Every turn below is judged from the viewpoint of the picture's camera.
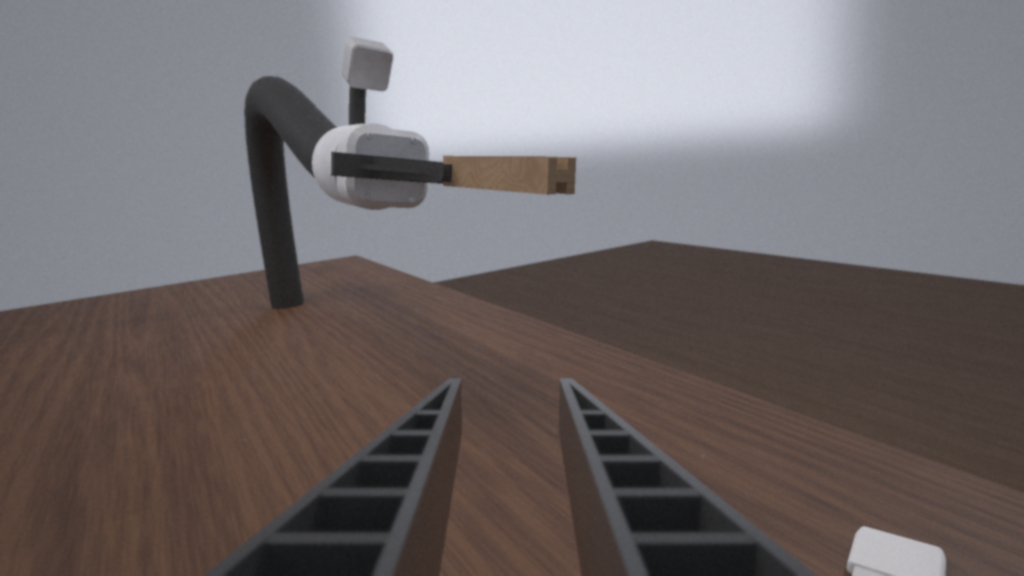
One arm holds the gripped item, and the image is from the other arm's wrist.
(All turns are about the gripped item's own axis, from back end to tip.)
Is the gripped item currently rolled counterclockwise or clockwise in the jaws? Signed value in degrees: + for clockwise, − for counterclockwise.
-4
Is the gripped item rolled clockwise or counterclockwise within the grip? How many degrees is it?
counterclockwise, 4 degrees
